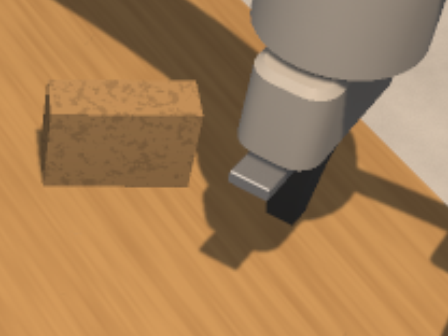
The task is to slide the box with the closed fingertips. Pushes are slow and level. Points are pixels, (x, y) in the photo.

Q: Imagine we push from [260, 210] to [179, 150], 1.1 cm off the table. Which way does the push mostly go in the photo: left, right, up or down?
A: left

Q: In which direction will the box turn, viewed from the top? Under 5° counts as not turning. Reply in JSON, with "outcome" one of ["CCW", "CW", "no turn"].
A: {"outcome": "CCW"}
